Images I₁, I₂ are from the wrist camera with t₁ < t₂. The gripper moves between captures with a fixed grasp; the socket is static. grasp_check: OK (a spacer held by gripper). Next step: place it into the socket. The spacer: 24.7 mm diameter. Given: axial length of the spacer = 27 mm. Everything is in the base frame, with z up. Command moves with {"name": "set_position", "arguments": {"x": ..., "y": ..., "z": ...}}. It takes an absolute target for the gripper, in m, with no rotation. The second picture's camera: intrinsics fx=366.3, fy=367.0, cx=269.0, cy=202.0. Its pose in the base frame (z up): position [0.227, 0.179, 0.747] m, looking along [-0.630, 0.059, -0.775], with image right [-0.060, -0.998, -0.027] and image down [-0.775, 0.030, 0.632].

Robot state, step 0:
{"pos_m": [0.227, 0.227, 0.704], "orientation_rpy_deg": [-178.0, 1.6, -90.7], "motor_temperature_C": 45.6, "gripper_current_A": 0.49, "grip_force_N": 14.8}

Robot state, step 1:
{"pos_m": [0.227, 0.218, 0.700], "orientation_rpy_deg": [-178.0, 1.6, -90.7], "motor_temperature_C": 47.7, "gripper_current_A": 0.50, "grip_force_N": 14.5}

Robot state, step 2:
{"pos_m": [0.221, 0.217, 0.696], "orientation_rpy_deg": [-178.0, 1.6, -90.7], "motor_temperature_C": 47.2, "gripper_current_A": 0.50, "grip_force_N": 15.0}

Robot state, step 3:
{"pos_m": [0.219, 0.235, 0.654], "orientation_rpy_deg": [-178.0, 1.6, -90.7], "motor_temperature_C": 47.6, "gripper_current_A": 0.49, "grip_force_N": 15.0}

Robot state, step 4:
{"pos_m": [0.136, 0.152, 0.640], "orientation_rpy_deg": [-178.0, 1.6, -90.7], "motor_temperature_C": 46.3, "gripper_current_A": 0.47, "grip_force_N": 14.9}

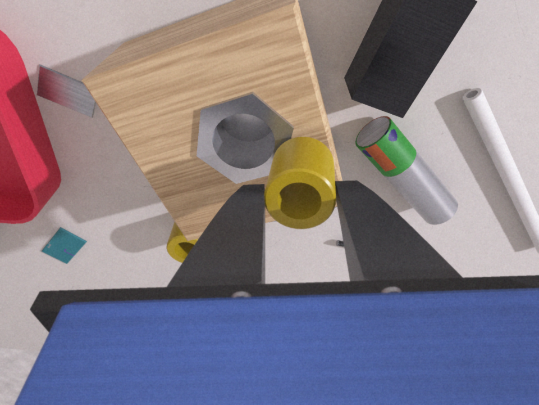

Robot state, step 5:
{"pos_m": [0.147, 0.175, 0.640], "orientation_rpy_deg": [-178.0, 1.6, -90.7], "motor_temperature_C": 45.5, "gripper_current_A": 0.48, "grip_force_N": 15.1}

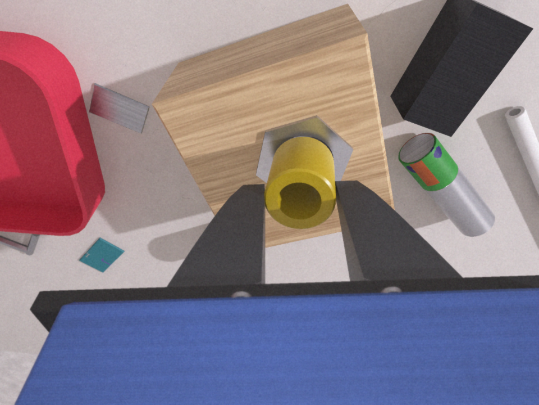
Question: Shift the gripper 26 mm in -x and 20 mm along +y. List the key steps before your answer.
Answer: Now at [0.147, 0.175, 0.640]
Move by [-0.026, 0.020, 0.000]
x: 0.147 - 0.026 = 0.121
y: 0.175 + 0.020 = 0.195
z: 0.640 + 0.000 = 0.640
=> {"name": "set_position", "arguments": {"x": 0.121, "y": 0.195, "z": 0.640}}
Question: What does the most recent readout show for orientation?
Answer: [-178.0, 1.6, -90.7]
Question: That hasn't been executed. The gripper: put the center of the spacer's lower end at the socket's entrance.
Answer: {"name": "set_position", "arguments": {"x": 0.146, "y": 0.175, "z": 0.637}}
